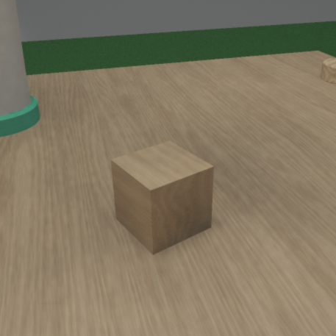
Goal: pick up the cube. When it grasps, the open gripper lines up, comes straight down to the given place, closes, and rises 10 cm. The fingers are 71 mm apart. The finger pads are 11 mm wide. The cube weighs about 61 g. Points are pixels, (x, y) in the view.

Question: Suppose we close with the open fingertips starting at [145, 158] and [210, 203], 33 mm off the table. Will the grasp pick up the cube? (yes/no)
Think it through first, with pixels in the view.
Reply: Way in: clear.
The fingers overlap it by 14 mm from their tips.
Width at the pads: 46 mm
Once gripped, the pads press on it head-on.
Weight: about 61 g
Center of mass: [162, 194], 9 mm horizontally from the middle of where it's gripped
The pads can hold that.
Answer: yes
